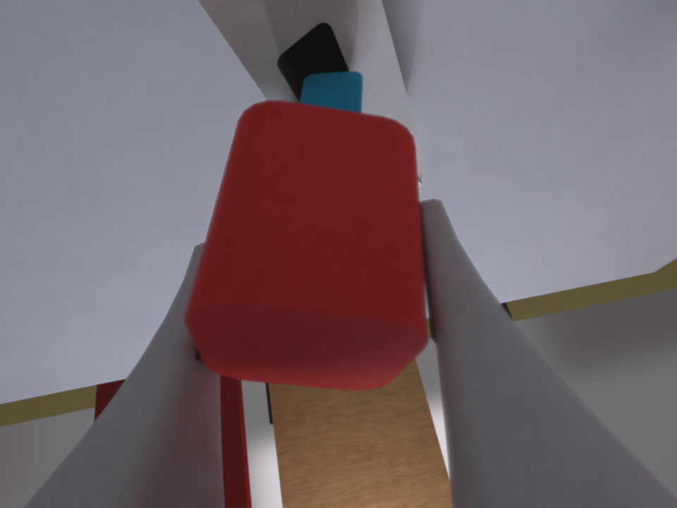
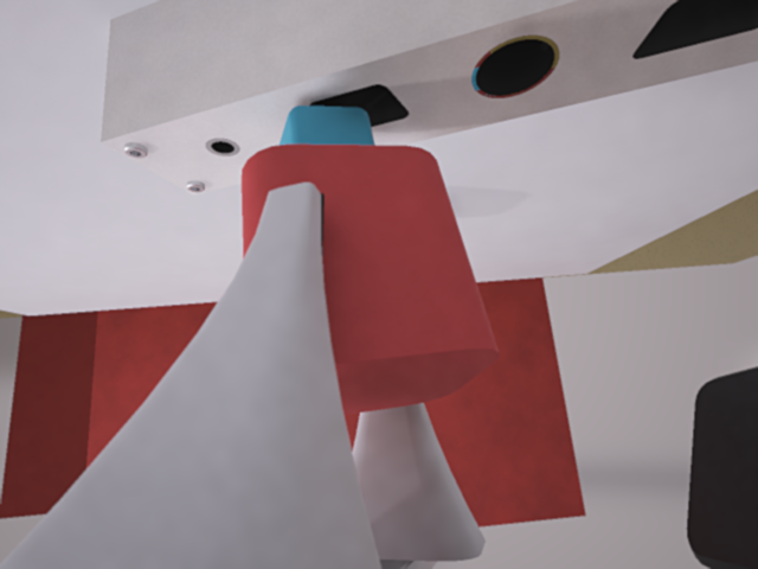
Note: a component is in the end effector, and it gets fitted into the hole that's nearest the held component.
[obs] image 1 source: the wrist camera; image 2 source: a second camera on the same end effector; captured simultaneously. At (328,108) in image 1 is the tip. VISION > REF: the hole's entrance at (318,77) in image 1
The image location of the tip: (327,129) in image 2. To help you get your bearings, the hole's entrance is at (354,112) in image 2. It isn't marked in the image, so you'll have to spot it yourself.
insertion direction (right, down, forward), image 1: [-0.19, -0.87, 0.45]
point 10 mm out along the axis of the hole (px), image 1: (326,106)

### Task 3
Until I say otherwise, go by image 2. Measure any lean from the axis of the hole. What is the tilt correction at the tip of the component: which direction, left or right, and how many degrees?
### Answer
Right, 5°

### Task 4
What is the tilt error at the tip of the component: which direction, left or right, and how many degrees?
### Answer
Left, 5°

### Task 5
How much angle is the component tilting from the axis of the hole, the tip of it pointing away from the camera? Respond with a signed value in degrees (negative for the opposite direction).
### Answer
14

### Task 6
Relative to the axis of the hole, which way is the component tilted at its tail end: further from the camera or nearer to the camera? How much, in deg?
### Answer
14° nearer
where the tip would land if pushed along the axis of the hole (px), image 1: (326,99)
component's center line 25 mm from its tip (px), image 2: (340,208)
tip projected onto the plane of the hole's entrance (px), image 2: (326,117)
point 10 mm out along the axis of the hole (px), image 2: (357,148)

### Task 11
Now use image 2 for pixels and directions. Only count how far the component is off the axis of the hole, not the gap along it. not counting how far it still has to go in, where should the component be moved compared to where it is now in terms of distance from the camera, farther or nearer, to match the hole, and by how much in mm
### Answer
nearer, 1.6 mm
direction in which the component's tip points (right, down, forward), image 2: [-0.17, -0.87, 0.45]

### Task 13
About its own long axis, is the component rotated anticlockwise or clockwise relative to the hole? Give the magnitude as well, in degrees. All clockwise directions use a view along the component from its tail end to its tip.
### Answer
29° clockwise

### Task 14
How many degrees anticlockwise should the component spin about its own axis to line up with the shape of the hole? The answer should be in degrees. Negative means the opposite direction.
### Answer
29
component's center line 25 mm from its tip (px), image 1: (321,181)
